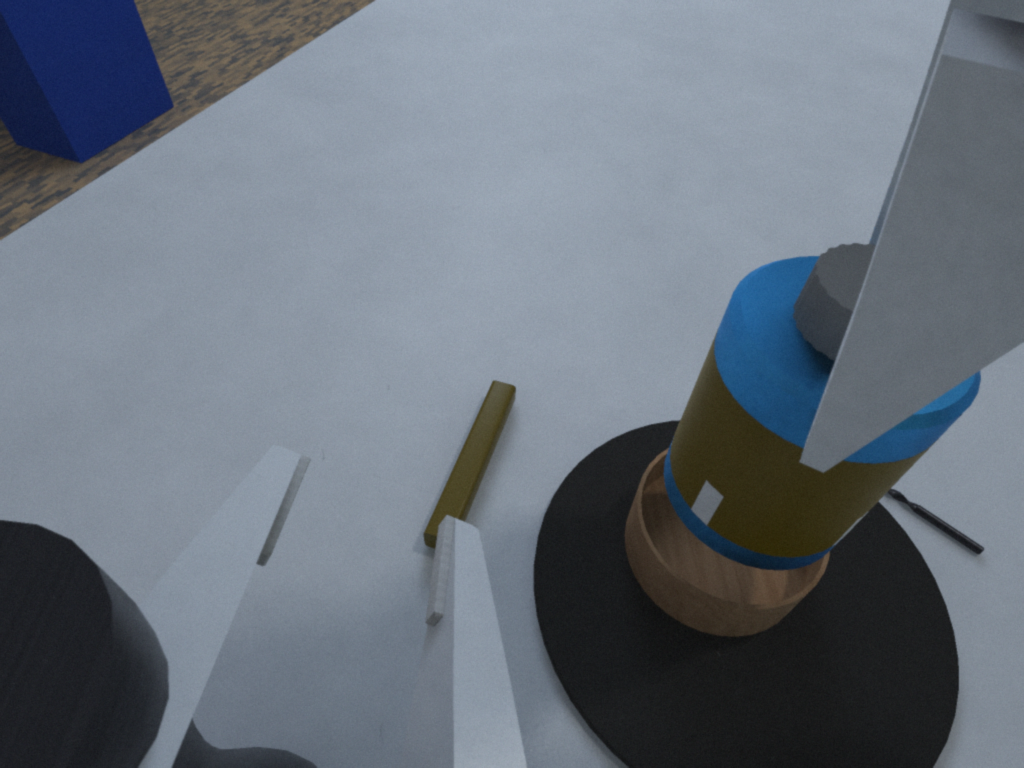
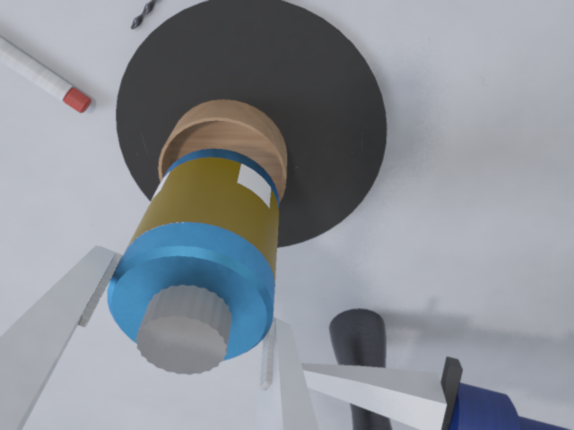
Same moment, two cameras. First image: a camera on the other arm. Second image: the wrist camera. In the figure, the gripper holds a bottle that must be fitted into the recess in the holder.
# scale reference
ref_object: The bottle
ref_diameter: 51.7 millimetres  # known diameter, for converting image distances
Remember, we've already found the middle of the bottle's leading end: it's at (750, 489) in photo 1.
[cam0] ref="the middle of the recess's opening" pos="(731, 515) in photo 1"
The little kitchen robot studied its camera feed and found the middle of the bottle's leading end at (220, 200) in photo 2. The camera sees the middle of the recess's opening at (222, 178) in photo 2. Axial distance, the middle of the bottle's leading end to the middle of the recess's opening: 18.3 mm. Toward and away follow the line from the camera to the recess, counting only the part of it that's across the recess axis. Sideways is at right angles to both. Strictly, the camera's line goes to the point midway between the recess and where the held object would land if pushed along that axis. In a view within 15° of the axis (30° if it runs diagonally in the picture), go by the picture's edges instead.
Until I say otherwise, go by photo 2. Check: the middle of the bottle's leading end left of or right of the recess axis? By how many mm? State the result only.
Right, 1.8 mm
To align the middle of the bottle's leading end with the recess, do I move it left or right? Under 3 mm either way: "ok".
ok
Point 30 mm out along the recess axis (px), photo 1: (764, 463)
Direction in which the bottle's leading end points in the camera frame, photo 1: [-0.04, 0.65, 0.76]
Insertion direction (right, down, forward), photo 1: [-0.04, 0.65, 0.76]
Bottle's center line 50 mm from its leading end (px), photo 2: (200, 277)
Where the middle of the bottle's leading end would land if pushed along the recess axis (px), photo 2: (226, 179)
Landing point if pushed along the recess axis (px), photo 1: (731, 519)
